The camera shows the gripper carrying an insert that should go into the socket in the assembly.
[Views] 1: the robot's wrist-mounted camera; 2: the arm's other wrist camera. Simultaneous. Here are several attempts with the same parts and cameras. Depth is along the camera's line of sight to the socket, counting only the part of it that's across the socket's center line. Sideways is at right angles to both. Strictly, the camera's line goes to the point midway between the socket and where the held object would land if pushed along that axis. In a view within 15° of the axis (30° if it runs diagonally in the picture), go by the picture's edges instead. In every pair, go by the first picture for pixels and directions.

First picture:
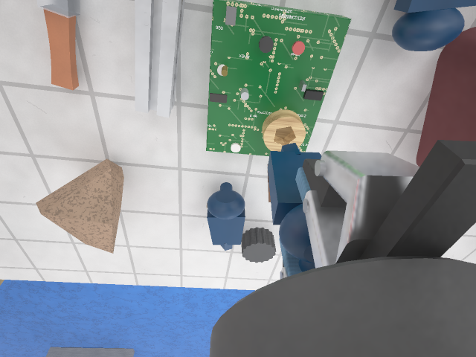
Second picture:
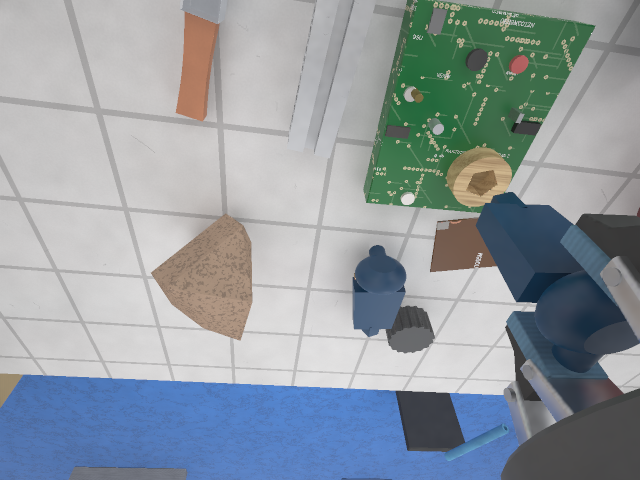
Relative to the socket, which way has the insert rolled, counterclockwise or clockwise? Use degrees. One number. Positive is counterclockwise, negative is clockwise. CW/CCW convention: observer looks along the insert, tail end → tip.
3.2

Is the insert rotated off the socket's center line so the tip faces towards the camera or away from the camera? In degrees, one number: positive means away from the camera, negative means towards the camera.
0.7

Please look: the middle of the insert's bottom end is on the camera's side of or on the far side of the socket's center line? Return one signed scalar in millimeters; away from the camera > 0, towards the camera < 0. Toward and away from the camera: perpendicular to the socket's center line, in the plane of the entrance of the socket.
-2.6
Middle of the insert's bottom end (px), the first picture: [289, 150]
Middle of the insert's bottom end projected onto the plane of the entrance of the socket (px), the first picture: [283, 132]
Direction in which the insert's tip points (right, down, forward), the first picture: [-0.04, -0.62, 0.78]

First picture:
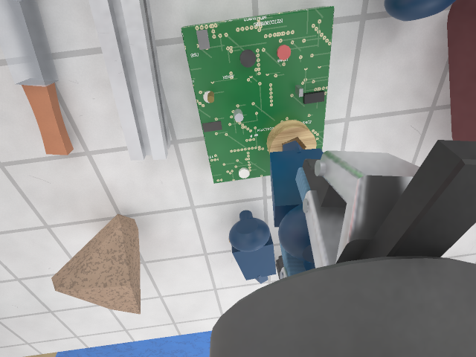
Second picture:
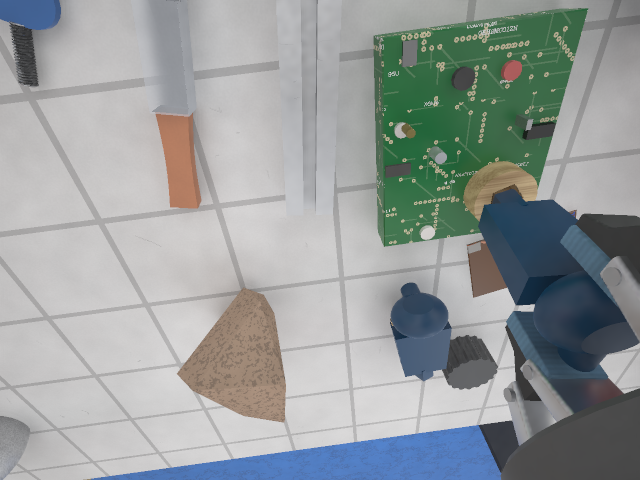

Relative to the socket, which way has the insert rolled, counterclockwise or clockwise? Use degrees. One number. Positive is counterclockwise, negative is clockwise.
-2.0

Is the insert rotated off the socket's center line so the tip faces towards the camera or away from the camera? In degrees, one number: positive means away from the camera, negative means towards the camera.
-2.6

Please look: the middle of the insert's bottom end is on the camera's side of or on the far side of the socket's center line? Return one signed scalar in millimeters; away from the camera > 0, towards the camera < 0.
-1.3
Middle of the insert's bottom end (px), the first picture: [291, 148]
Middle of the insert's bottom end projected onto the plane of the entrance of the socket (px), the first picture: [290, 148]
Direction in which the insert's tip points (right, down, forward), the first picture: [-0.02, -0.64, 0.77]

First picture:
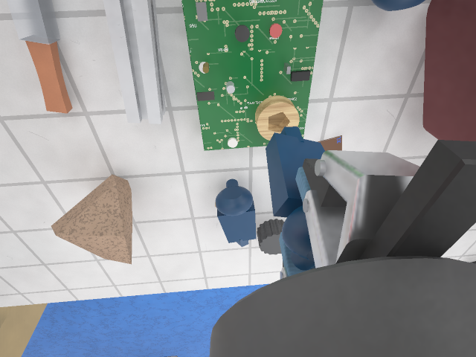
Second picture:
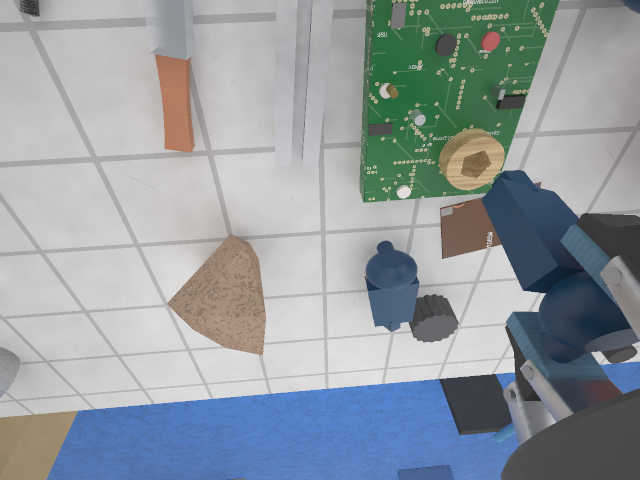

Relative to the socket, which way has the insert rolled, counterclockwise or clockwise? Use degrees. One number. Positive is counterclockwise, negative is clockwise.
-20.3

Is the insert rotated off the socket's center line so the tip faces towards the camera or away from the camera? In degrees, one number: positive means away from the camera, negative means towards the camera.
-9.4

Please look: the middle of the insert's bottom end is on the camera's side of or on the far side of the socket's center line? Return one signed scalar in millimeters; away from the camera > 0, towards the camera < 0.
-5.4
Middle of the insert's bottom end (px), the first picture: [288, 133]
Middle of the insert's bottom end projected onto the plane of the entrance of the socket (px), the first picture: [279, 113]
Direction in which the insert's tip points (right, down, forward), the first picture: [-0.09, -0.76, 0.64]
